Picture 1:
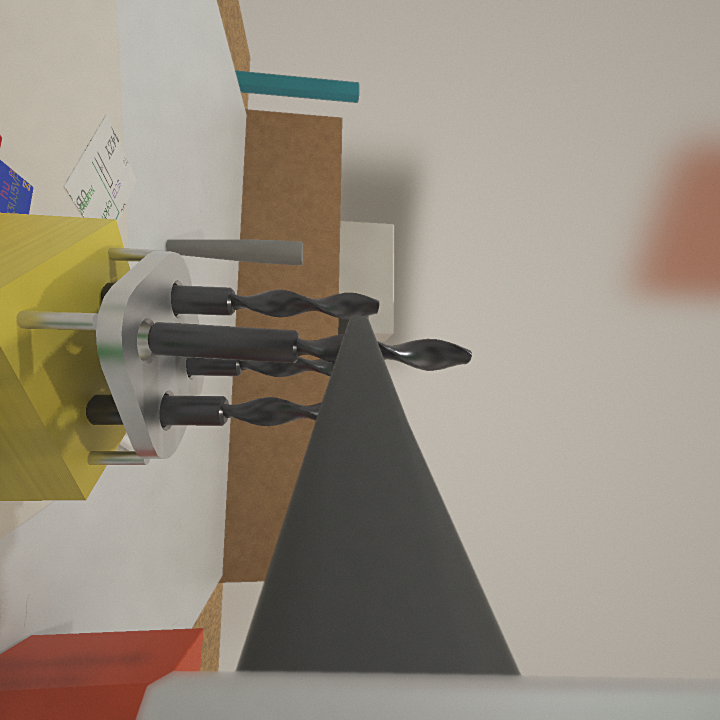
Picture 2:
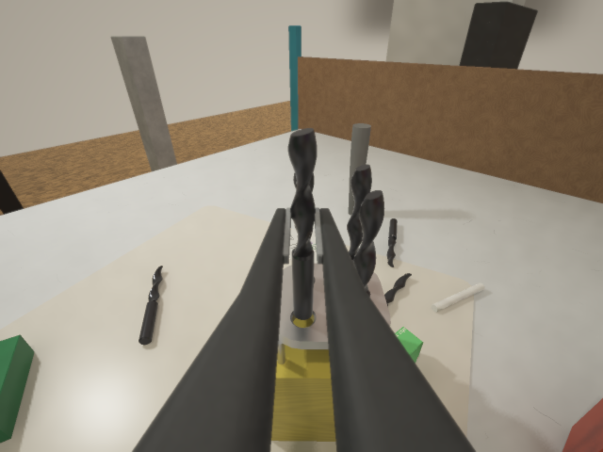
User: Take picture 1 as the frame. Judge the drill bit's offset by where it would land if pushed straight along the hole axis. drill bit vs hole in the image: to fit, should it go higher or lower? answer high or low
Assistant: low
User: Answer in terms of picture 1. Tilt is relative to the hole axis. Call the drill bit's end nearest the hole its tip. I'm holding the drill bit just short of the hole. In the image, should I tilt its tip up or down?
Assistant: Down
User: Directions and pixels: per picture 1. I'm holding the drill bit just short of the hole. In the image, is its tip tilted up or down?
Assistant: Up
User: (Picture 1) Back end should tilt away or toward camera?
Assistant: away
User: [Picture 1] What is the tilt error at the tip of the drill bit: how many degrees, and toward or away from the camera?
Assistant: 2.6° away from the camera
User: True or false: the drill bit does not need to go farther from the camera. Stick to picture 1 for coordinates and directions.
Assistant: True
